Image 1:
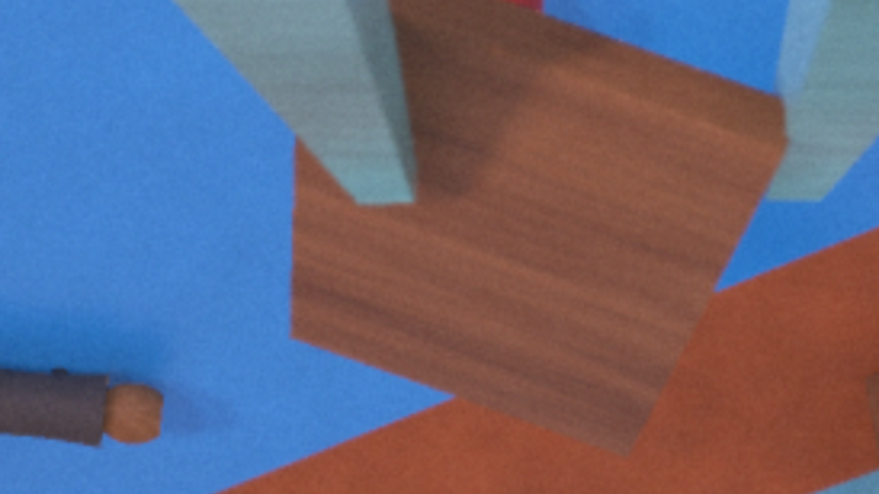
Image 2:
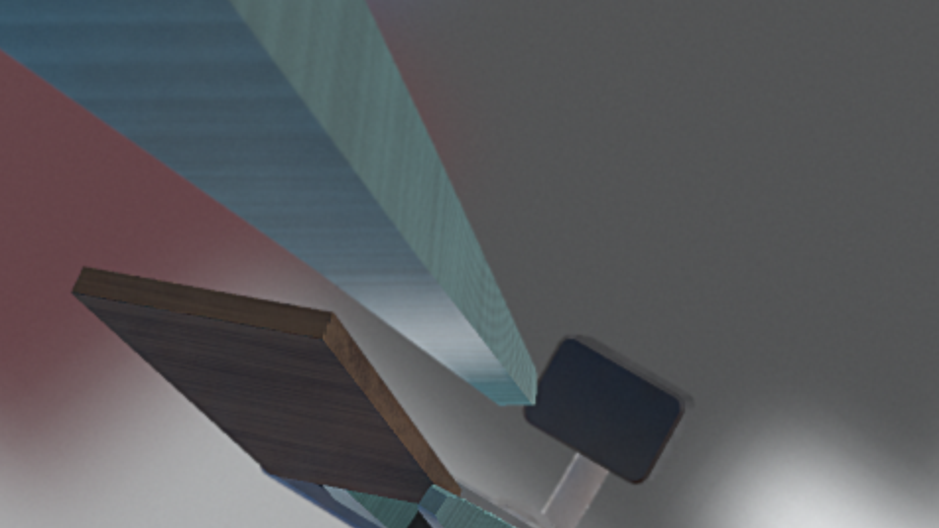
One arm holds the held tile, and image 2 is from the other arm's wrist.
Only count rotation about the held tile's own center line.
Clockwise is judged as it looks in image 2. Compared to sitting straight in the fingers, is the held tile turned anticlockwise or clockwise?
Anticlockwise

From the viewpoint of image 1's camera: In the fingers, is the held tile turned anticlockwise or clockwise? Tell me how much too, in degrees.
Clockwise, 18 degrees
